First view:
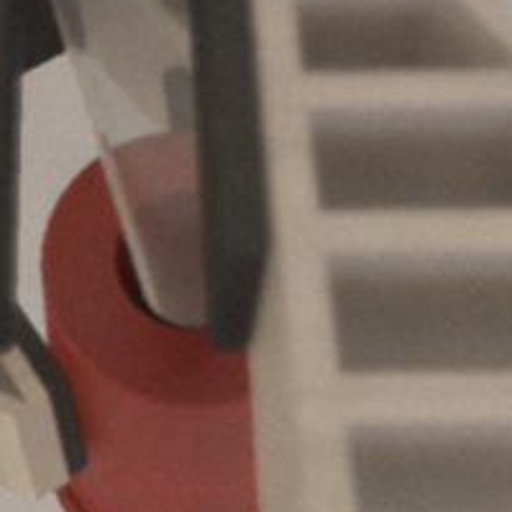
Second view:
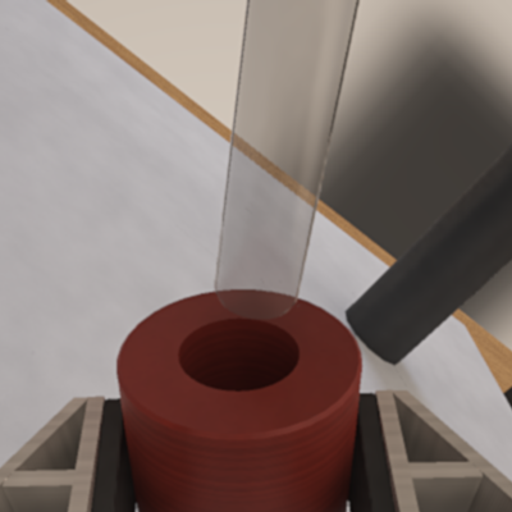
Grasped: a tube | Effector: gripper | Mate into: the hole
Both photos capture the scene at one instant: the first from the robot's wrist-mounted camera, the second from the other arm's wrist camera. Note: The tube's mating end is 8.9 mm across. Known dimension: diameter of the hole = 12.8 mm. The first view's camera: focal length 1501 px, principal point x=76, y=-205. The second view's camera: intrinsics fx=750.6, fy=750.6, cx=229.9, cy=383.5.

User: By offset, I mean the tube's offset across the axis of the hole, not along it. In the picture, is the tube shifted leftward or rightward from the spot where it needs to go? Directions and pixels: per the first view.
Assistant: It's shifted rightward.

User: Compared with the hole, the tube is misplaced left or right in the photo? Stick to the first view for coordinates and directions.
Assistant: Right

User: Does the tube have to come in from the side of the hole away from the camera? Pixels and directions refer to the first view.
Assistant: No

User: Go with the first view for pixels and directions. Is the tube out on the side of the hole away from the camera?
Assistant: No

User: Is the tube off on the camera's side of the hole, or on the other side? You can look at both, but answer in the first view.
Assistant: the camera's side

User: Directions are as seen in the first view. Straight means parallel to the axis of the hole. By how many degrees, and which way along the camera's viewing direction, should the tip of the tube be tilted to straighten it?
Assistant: 2° toward the camera

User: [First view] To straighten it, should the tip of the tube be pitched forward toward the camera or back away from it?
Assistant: The tip should be pitched forward toward the camera.

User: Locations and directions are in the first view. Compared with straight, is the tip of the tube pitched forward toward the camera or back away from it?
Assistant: The tip is pitched back away from the camera.

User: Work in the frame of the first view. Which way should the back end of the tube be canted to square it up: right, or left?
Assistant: It should be canted right.

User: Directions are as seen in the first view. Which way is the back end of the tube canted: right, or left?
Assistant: It's canted left.
